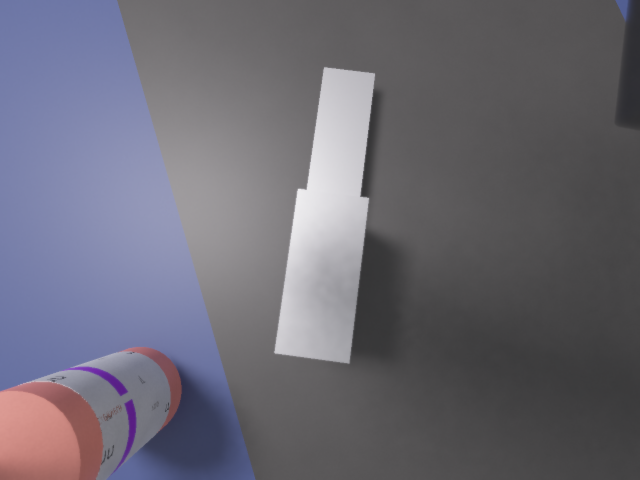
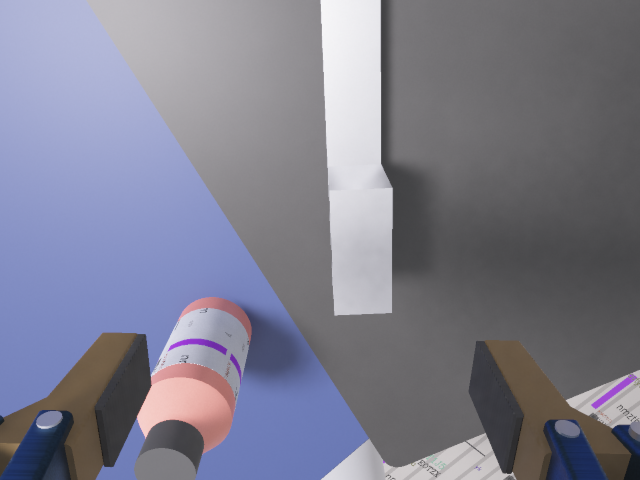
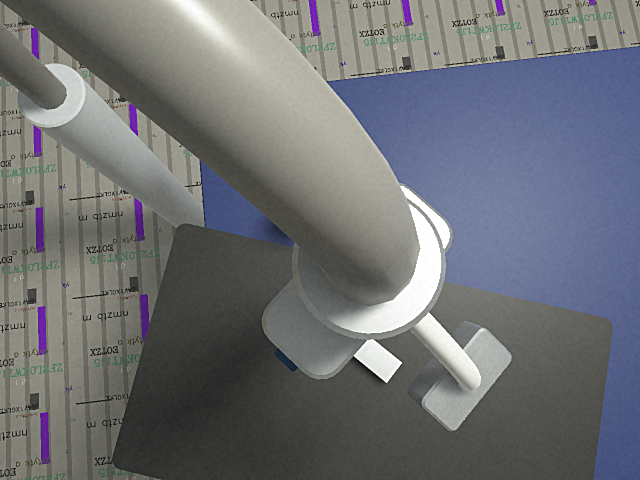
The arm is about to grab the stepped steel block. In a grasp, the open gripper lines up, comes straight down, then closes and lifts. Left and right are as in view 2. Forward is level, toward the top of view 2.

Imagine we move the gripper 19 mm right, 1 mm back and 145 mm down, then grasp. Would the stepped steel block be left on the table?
No

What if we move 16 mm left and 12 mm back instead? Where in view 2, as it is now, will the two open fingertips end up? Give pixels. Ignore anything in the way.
[98, 396] and [411, 402]

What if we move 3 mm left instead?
[137, 360] and [459, 366]
